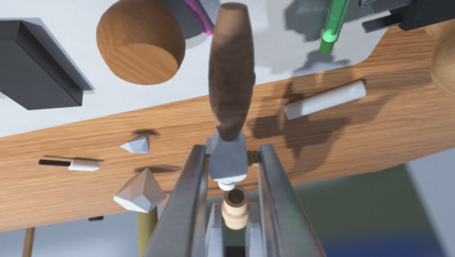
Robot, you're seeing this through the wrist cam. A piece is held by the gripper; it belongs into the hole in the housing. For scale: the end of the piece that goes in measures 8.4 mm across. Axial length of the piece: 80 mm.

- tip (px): [227, 183]
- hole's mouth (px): [236, 196]
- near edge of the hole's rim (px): [236, 204]
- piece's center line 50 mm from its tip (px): [230, 101]
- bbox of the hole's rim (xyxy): [227, 188, 244, 203]
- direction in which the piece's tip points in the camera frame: [-0.04, 0.72, 0.69]
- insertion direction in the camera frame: [0.01, 0.72, 0.69]
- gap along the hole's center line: 12.0 mm
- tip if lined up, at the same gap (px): [236, 183]
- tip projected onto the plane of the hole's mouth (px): [227, 195]
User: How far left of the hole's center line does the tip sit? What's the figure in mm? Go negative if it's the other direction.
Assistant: +4.5
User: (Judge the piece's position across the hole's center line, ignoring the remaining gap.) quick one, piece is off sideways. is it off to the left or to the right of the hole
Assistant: to the left
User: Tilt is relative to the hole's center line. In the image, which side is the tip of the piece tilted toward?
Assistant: Left
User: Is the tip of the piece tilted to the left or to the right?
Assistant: The tip is tilted to the left.
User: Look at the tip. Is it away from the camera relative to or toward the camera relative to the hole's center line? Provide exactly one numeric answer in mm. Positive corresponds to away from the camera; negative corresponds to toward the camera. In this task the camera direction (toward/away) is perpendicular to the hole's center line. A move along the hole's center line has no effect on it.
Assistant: +0.2
